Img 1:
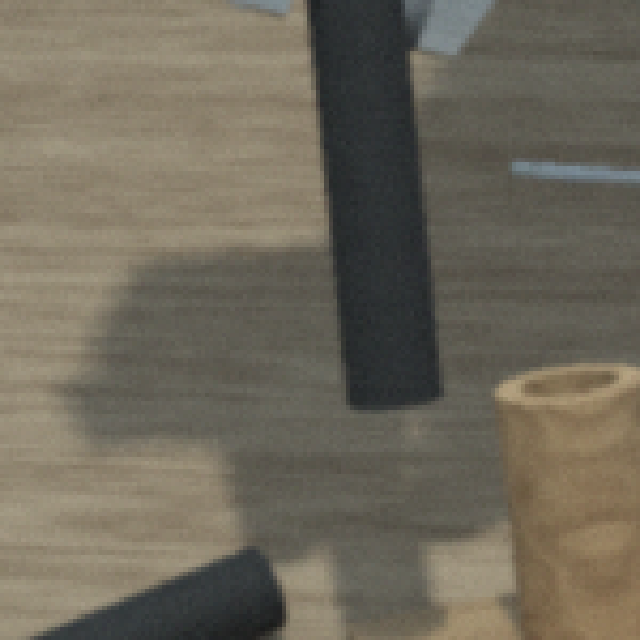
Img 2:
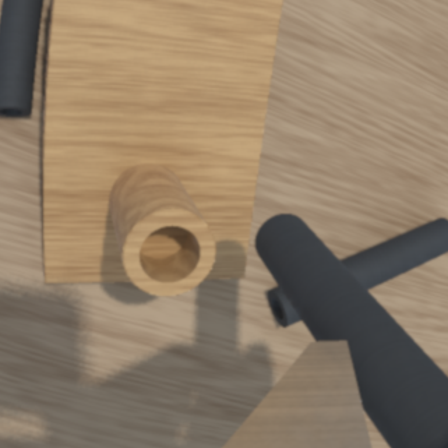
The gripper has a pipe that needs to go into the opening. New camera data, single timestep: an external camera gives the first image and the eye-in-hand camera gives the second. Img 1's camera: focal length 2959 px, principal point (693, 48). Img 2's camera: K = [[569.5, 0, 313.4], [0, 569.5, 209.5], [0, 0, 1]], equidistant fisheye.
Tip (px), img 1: (395, 400)
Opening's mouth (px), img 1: (569, 382)
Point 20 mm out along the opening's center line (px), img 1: (554, 255)
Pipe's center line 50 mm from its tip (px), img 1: (361, 67)
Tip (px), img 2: (282, 239)
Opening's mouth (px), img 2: (170, 254)
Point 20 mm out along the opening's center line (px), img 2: (187, 294)
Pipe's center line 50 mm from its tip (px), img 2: (372, 353)
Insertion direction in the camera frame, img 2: [-0.40, -0.35, 0.85]
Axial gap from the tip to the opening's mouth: 3.1 mm
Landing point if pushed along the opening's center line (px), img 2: (277, 234)
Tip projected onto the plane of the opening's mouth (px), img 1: (397, 420)
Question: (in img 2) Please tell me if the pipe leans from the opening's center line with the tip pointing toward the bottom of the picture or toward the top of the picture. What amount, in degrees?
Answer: Up, 1 deg
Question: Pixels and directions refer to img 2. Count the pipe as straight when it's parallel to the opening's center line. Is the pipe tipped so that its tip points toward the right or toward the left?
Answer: Its tip points toward the right.
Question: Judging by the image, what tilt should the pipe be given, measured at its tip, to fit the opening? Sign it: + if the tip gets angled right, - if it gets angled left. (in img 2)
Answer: -2°
